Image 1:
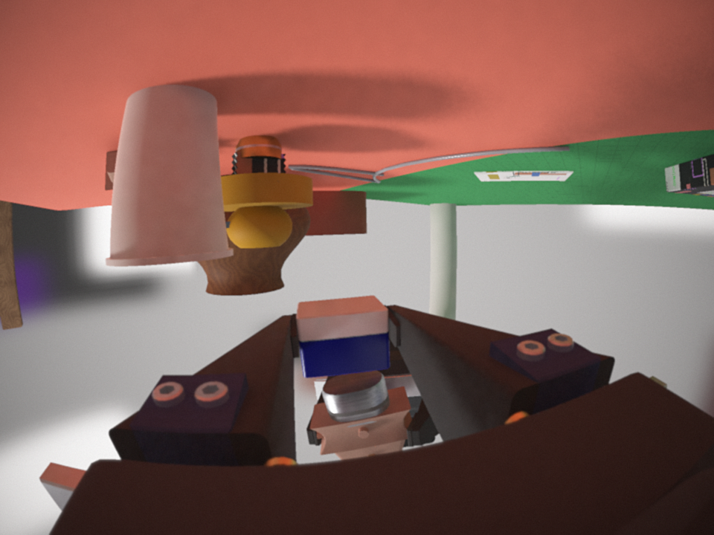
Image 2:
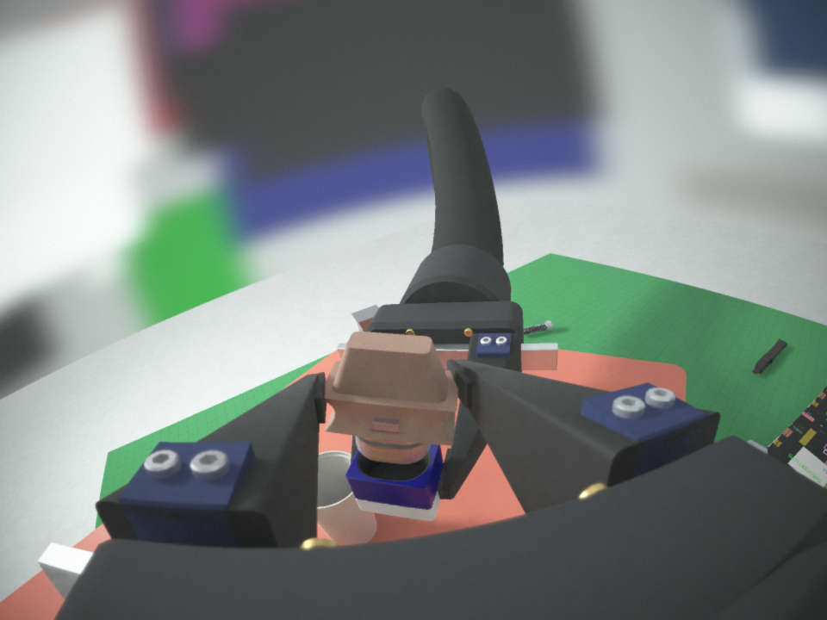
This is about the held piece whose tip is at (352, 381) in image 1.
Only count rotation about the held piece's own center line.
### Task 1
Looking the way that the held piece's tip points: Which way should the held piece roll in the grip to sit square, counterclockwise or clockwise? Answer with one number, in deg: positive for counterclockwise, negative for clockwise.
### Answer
+18
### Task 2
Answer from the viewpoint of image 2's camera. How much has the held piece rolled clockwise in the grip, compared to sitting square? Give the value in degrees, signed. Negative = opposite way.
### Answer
+18
